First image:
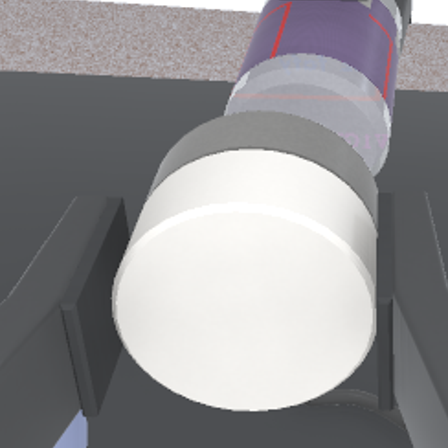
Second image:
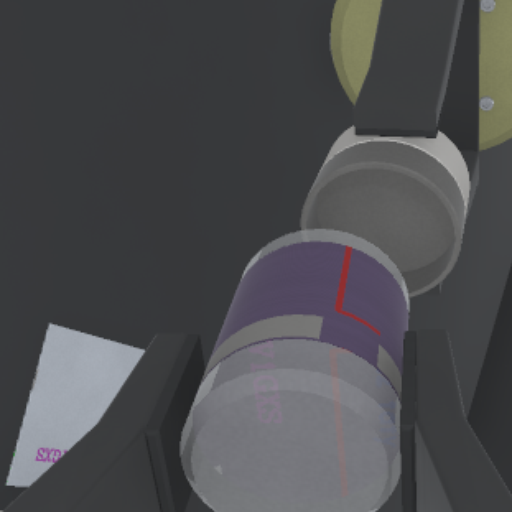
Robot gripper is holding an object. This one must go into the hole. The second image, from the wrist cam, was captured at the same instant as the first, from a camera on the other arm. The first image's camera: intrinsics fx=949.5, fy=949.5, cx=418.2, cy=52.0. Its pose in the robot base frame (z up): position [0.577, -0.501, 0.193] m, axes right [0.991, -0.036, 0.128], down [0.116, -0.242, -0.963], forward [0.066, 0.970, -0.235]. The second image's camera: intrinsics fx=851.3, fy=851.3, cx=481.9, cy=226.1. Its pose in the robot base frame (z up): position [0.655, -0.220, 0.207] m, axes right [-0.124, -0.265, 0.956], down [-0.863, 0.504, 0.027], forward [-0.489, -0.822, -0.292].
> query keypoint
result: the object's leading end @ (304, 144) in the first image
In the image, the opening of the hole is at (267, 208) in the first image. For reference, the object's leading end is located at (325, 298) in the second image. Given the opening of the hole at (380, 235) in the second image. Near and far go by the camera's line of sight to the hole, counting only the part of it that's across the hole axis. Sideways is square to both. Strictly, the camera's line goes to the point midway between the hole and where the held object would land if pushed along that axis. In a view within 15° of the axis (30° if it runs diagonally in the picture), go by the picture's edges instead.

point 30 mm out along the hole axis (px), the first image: (285, 113)
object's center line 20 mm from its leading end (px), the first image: (318, 82)
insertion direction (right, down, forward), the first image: [0.03, 0.43, -0.90]
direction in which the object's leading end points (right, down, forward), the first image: [-0.04, 0.54, -0.84]
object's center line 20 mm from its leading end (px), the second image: (312, 362)
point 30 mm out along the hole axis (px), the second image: (353, 319)
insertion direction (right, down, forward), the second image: [0.06, -0.52, 0.85]
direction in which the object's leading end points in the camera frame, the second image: [-0.05, -0.45, 0.89]
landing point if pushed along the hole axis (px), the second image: (354, 221)
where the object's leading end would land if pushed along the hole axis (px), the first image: (289, 236)
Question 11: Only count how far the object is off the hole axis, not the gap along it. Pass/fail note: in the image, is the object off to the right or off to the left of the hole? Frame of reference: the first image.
Off to the right
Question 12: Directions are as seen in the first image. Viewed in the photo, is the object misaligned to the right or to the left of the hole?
Right
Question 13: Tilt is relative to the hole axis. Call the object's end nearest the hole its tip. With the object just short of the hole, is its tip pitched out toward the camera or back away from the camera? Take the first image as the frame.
Back away from the camera
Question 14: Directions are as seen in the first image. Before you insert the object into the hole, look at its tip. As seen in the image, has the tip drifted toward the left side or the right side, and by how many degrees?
The left side, 3 degrees
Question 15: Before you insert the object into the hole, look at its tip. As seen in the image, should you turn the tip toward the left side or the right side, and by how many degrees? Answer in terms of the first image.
The right side, 3 degrees
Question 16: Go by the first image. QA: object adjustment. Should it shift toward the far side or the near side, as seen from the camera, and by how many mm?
Near side, 4.7 mm
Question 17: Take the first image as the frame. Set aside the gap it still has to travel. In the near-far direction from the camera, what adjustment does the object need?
Move it nearer the camera.
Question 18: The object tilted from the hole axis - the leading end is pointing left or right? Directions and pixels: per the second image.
left
